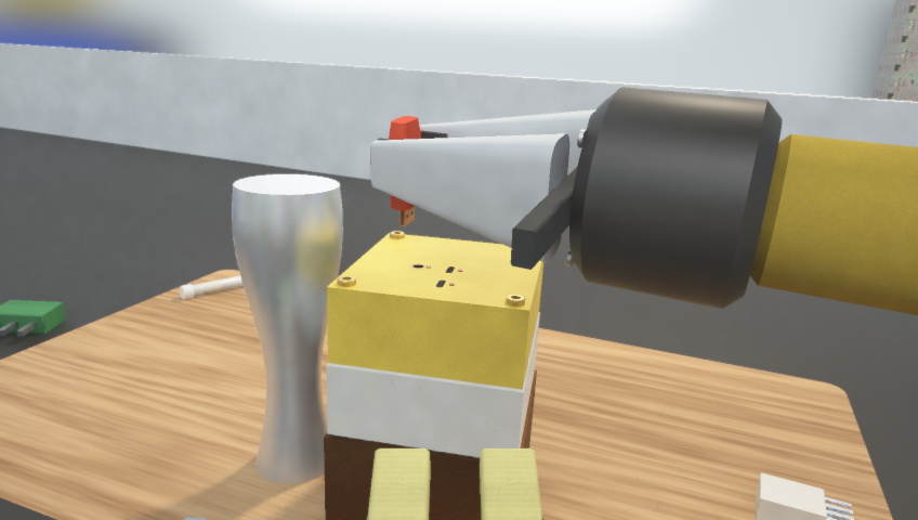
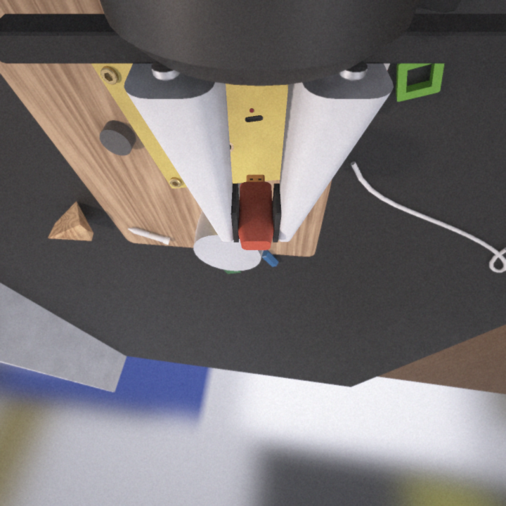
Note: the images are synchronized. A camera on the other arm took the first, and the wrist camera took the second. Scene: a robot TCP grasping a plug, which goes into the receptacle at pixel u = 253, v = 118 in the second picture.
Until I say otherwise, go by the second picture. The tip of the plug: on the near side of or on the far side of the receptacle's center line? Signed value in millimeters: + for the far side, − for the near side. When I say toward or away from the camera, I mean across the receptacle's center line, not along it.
12.4

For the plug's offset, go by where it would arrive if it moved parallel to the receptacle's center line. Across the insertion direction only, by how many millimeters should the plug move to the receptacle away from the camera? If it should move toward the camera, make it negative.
-12.4 mm

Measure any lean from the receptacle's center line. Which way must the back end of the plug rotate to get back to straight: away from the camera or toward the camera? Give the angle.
Away from the camera, 2°

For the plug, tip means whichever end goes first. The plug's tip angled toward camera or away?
away

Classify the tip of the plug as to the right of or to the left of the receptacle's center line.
right

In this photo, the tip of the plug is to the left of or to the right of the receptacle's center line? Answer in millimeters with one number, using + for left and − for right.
-5.5

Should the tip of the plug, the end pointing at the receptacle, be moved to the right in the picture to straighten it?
Yes

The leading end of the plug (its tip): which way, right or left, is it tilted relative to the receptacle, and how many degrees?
Left, 7°

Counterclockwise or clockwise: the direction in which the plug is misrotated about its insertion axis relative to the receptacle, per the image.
clockwise
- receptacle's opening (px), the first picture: (440, 283)
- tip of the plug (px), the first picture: (406, 222)
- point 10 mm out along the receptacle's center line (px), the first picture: (441, 258)
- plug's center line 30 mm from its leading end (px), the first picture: (405, 141)
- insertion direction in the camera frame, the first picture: [-0.05, 0.95, 0.32]
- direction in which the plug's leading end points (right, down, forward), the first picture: [-0.01, 0.90, 0.43]
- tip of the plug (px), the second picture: (255, 176)
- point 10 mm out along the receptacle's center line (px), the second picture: (251, 133)
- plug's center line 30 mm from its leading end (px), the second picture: (255, 229)
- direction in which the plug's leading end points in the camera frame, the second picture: [0.00, -0.85, 0.53]
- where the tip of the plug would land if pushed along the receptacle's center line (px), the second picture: (261, 143)
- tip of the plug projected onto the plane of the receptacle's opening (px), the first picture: (405, 280)
